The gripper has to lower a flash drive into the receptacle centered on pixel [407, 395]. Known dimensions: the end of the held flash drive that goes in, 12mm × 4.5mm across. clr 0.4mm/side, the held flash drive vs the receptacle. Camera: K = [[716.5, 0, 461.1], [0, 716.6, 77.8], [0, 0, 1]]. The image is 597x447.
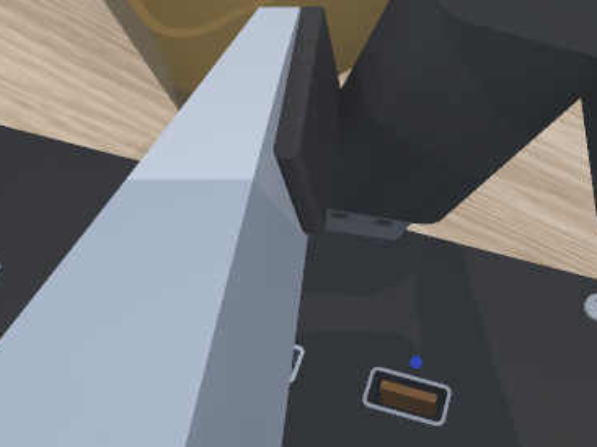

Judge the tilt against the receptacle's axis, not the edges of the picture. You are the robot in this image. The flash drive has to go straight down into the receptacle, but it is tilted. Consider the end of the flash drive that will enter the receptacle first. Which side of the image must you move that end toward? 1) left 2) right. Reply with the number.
2
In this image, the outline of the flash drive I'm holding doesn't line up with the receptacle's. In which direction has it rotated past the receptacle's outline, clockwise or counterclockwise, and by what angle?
Counterclockwise, 14°.
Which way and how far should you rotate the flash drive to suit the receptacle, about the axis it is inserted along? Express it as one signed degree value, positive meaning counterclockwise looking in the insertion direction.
-14°
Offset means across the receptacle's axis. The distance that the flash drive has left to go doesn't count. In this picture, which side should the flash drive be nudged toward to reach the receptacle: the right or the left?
It should be nudged toward the right.
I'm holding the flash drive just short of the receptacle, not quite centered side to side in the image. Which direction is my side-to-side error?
Leftward.
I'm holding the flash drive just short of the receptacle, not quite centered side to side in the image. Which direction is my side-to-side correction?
Rightward.
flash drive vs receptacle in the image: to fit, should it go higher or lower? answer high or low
low
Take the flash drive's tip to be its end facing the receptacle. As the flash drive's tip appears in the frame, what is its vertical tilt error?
Tip tilted up
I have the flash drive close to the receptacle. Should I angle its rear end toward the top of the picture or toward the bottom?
Top
